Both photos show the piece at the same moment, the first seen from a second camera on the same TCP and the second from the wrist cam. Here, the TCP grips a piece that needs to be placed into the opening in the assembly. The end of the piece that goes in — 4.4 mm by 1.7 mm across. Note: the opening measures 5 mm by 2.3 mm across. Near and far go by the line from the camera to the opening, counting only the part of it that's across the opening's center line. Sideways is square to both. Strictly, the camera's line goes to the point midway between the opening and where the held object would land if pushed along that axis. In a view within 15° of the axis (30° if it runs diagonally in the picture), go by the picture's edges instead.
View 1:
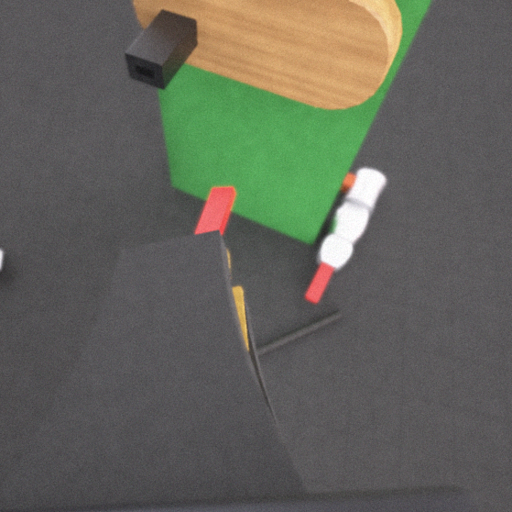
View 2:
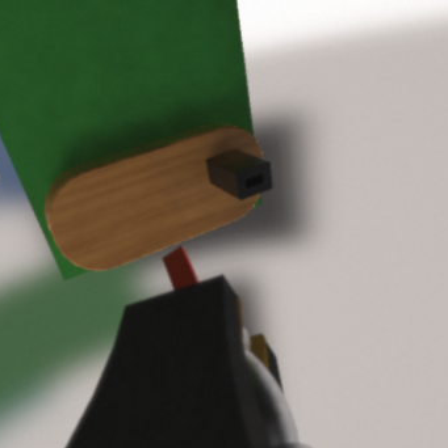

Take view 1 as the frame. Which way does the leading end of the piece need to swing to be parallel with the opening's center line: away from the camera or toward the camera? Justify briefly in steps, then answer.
Leading end at (224, 190)
10 mm back along its center line: (210, 229)
If it were straight, that would be at (200, 230)
The difference has a component of 5.7 px toward the camera
At about 2.55 px/mm, that's 5.7 / 2.55 = 2.2 mm
Its rear end leans asin(2.2 / 10) = 13° that way, so its leading end points away from the camera
Answer: Toward

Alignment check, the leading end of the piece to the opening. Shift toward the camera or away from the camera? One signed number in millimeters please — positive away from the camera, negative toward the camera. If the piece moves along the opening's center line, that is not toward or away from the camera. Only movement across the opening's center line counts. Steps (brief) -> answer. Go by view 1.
View 1: leading end at (224, 190), opening at (144, 71)
View 2: leading end at (173, 254), opening at (254, 181)
Let g be the gap along the axis, d the offset away from view 1's camera, and s the offset to the right in view 1
s ≈ 27.3 mm
In view 1 it looks 5.9 mm out along the axis: 0.79 g + 0.6 d - 0.1 s = 5.9
In view 2 it looks 18.3 mm across the axis (down is positive): -0.98 d + 0.21 s = 18.3
Solving: g = 20.7 mm, d = -12.8 mm
Answer: 12.8

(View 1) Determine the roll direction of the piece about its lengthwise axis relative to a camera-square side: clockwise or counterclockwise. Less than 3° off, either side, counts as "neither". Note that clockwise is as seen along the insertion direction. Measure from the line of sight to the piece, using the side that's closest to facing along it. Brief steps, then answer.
Across its leading end, its midline runs from (214, 190) to (234, 189)
Square to the camera, that would run from (213, 186) to (234, 194)
So it's rolled about 31° counterclockwise
Answer: Counterclockwise

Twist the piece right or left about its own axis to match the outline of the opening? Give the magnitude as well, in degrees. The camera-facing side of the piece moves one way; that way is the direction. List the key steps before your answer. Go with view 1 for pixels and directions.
Across its leading end, its midline runs from (214, 190) to (234, 189)
Matched to the opening, that would run from (213, 187) to (235, 192)
So it's rolled about 22° left
Answer: Right, 22°

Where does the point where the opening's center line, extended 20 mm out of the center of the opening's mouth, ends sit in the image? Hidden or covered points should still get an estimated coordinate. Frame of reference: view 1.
(96, 133)

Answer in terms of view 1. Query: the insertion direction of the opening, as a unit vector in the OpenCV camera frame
[0.47, -0.81, 0.36]

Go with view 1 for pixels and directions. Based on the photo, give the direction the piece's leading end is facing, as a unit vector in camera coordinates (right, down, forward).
[0.30, -0.79, 0.54]

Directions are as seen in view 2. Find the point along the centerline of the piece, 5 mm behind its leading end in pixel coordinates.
(180, 270)

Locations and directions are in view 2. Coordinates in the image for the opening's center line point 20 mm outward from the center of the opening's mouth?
(304, 204)

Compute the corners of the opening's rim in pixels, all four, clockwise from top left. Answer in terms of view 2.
(245, 179), (262, 173), (263, 182), (246, 188)

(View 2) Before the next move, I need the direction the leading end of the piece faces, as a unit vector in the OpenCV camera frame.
[-0.28, -0.64, 0.71]

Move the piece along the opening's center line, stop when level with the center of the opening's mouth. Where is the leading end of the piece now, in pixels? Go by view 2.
(139, 220)

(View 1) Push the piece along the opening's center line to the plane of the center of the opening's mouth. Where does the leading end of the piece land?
(267, 117)

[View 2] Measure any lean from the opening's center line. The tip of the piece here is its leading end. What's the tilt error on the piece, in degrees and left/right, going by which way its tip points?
9° right

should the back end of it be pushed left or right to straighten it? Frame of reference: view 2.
right
